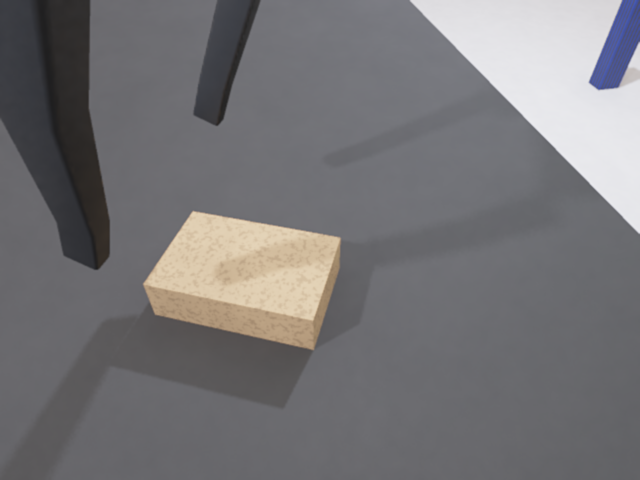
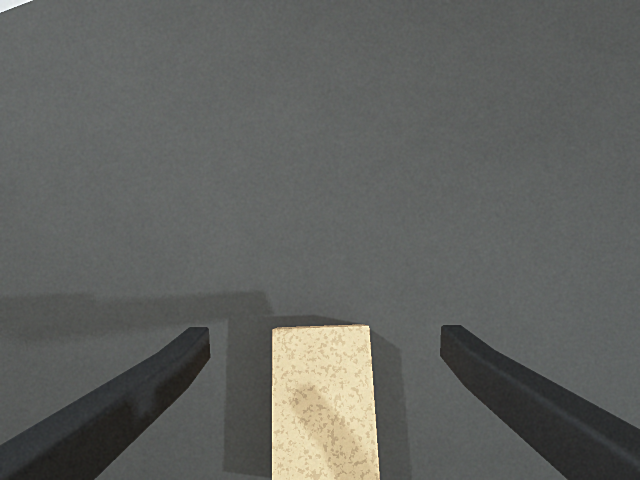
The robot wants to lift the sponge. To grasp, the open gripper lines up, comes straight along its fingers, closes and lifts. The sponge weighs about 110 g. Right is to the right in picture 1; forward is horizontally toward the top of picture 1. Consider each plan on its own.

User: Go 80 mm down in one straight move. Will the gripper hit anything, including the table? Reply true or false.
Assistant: true

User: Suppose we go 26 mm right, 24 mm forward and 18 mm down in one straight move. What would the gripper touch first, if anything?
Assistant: Nothing

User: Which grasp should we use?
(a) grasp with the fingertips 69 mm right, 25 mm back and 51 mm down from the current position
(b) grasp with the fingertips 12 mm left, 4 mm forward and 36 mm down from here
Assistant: (a)

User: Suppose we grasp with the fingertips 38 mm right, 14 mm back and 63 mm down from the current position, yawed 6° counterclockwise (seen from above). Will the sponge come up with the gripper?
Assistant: Yes

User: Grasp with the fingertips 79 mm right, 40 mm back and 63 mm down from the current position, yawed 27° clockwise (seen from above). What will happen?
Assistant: It slips out as the fingers close.

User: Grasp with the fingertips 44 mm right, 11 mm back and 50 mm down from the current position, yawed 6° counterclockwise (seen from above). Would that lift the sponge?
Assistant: Yes.
